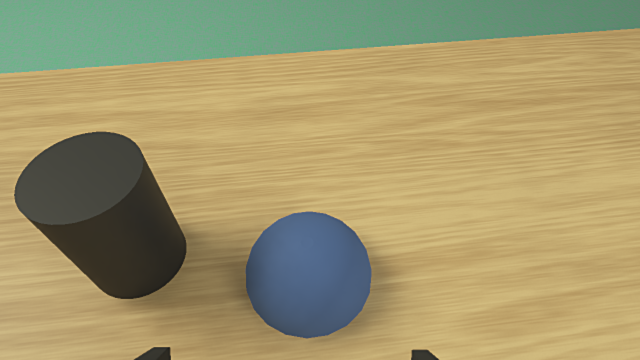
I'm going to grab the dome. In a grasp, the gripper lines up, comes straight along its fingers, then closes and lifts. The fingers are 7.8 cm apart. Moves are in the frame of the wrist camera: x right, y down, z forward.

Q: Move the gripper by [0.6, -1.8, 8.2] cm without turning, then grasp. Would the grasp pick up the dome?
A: No

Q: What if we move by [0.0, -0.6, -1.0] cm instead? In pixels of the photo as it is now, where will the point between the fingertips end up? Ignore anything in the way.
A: [288, 348]

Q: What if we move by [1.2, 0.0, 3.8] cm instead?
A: [325, 314]

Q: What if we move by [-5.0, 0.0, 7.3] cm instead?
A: [202, 292]

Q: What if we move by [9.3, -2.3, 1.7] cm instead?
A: [549, 271]

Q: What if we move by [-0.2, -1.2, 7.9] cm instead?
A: [298, 264]
